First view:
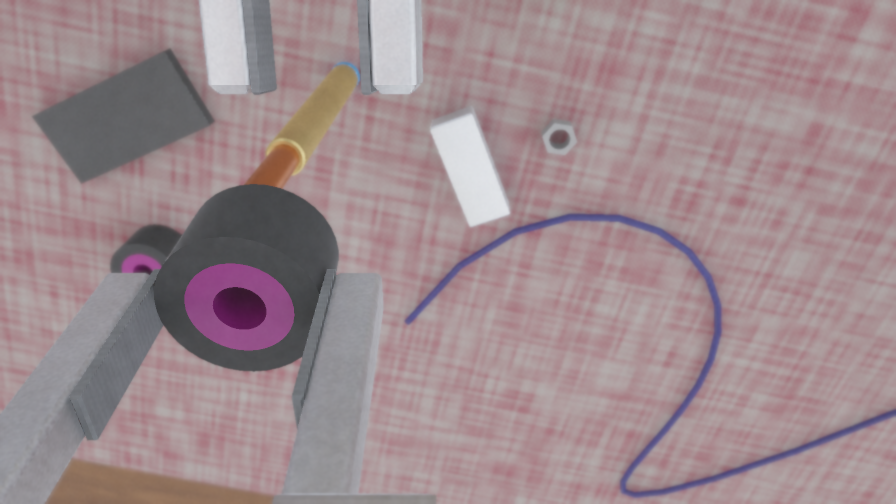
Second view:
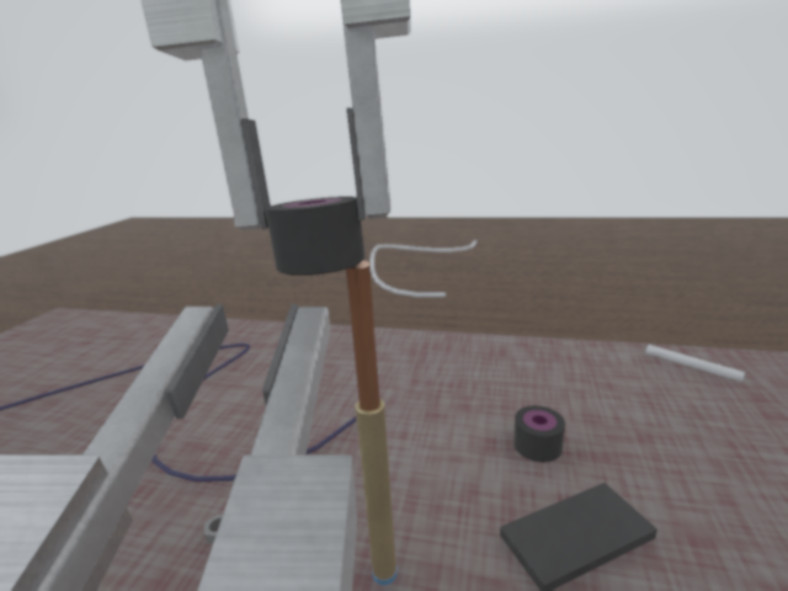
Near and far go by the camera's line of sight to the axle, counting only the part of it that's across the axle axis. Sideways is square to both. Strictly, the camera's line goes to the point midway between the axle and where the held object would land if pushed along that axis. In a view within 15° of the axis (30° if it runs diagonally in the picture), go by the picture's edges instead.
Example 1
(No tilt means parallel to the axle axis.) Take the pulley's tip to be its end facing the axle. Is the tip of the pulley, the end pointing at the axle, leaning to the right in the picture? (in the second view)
Yes
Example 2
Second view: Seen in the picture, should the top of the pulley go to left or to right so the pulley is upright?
right
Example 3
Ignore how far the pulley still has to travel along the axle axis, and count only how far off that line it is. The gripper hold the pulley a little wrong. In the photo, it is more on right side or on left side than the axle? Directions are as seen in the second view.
Left side
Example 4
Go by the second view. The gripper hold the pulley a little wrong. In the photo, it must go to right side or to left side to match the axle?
Right side
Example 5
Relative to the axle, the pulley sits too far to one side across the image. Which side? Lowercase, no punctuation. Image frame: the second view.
left
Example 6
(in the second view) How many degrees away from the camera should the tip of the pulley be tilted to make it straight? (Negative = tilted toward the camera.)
4°
